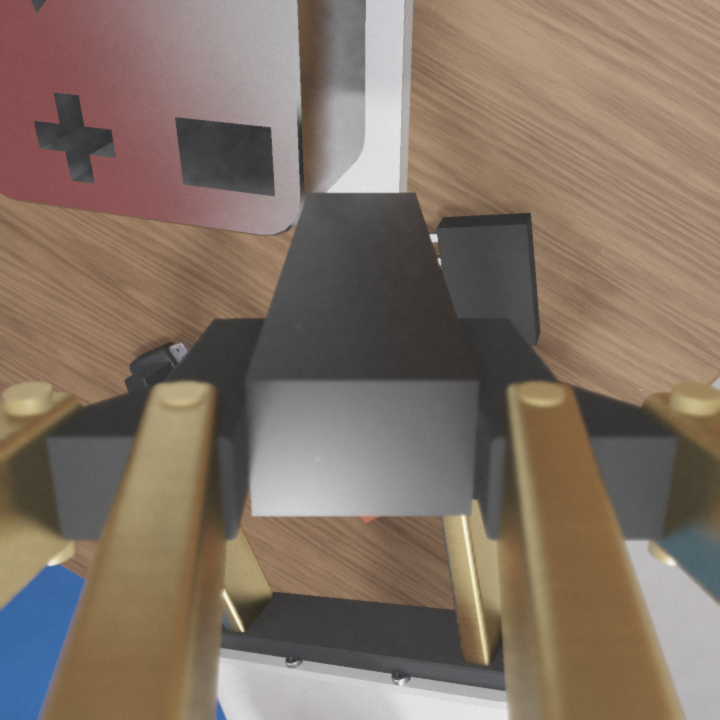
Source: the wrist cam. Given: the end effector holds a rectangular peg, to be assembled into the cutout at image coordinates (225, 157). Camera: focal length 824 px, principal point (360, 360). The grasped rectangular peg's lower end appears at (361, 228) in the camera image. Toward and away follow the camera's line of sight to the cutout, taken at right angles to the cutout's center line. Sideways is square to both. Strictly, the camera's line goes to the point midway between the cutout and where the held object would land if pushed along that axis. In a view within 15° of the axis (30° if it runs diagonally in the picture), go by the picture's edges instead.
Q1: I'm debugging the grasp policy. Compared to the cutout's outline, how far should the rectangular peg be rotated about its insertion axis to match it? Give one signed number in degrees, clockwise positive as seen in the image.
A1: 2°

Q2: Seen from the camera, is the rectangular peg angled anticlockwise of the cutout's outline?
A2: Yes

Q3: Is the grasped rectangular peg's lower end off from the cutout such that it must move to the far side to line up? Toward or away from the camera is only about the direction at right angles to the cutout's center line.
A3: Yes

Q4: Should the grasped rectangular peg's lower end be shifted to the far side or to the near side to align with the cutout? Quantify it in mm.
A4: Far side, 19.4 mm

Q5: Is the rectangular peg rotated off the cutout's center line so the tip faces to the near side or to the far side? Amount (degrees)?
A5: Far side, 21 deg

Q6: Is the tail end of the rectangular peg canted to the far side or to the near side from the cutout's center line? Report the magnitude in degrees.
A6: Near side, 21 deg

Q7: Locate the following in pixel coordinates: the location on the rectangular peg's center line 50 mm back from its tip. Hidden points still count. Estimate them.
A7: (361, 291)

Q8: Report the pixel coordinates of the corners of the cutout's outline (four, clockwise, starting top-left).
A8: (174, 117), (271, 127), (275, 196), (183, 184)

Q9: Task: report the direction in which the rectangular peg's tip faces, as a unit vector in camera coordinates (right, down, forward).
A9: [0.00, -0.37, 0.93]

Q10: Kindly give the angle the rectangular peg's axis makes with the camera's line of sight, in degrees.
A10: 13 deg

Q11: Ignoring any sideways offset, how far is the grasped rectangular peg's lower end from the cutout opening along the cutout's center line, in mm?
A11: 7.9 mm

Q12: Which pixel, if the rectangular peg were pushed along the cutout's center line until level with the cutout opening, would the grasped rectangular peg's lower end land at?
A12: (371, 215)

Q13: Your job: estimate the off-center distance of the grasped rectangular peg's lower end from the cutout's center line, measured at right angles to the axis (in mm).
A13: 39.2 mm
